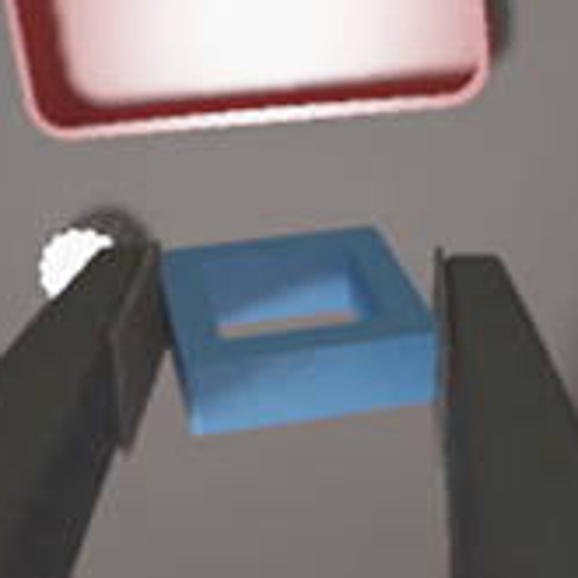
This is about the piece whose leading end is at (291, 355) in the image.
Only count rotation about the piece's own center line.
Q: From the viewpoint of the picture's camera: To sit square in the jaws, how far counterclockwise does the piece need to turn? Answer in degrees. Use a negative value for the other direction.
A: -17
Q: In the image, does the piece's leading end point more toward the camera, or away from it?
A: Away
